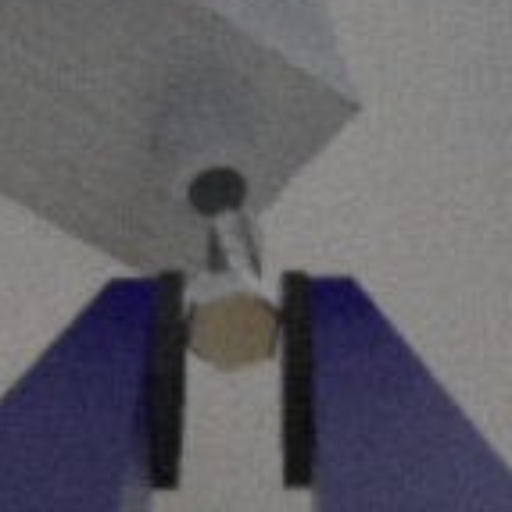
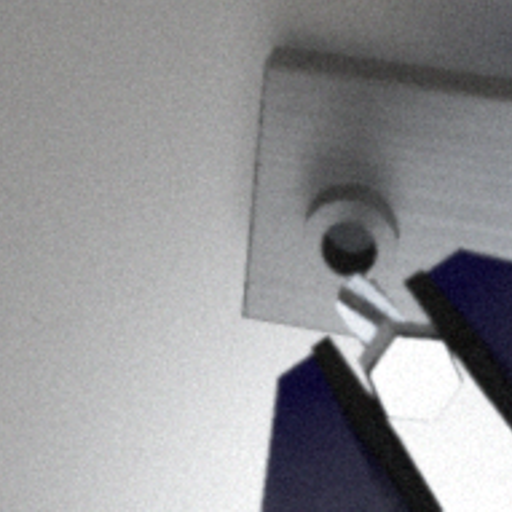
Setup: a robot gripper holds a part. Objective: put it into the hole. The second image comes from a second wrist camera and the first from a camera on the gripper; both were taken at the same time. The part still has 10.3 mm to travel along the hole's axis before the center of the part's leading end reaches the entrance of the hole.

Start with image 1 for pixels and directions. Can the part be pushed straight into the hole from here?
No. Tilt the part's tail end 7° right and 14° away from the camera, pivoting on its tip. Move the part 0.7 mm left and 2.6 mm away from the camera. Then slide it straight in.
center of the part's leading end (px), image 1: [235, 232]
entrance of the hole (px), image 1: [217, 191]
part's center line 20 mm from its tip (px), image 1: [232, 330]
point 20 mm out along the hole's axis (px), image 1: [250, 320]
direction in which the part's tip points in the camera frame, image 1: [-0.01, -0.33, 0.94]
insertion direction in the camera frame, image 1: [-0.17, -0.52, 0.84]
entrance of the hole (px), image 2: [348, 249]
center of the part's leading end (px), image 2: [360, 297]
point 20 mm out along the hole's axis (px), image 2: [342, 299]
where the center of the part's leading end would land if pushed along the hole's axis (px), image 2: [362, 272]
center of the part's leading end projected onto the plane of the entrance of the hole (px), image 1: [219, 169]

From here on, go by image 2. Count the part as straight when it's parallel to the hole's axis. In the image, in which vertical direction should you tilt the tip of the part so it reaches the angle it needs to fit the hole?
Down

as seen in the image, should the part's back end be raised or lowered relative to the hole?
it should be raised.

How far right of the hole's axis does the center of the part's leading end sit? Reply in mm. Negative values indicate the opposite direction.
1.4

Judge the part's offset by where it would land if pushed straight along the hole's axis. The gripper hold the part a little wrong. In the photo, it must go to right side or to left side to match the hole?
Left side
